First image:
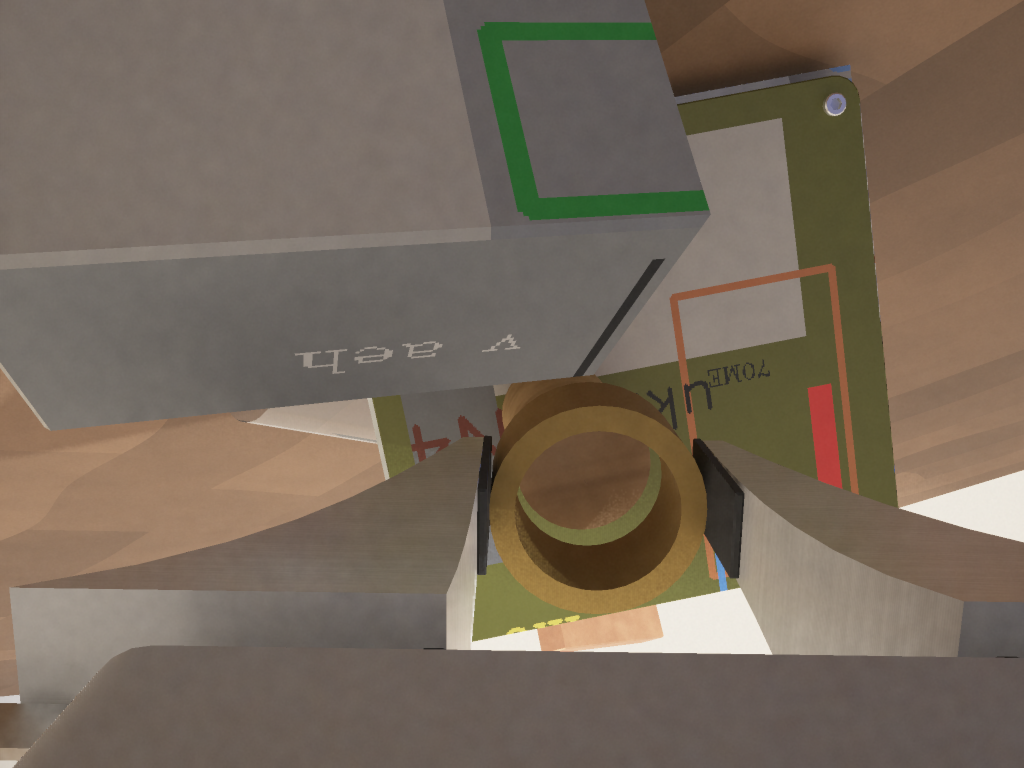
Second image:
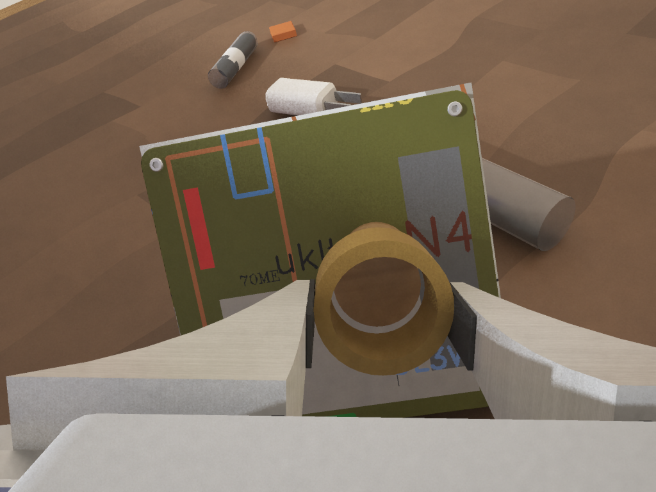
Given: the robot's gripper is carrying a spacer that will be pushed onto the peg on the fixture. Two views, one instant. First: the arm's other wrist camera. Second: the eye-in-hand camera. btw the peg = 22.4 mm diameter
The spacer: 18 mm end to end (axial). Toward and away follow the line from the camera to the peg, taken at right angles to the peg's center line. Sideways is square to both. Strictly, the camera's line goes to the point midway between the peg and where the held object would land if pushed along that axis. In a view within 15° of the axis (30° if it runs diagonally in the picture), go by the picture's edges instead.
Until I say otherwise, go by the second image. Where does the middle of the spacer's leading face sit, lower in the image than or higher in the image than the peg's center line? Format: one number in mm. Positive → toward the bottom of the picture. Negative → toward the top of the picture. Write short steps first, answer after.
Leading end at (377, 288), peg at (376, 284)
Gap along the axis ≈ 4.8 mm
Pushed straight on, it lands at (377, 283)
Its miss has a component of 1.1 px toward the top of the picture
Scale that way ≈ 3.77 px/mm
Offset = 1.1 / 3.77 = 0.3 mm
So: -0.3
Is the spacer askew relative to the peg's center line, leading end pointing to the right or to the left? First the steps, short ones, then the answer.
Leading end at (377, 288)
10 mm back along its center line: (380, 299)
If it were straight, that would be at (377, 298)
The difference has a component of 3.2 px to the right
At about 4.31 px/mm, that's 3.2 / 4.31 = 0.7 mm
Its rear end leans asin(0.7 / 10) = 4° that way, so its leading end points to the left
So: Left
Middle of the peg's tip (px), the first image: (583, 465)
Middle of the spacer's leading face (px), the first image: (587, 475)
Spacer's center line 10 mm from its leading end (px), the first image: (593, 495)
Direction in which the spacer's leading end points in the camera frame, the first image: [0.01, -0.19, 0.98]
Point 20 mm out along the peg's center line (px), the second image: (377, 306)
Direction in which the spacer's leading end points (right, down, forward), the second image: [0.01, -0.19, 0.98]
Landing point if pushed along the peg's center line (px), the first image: (583, 467)
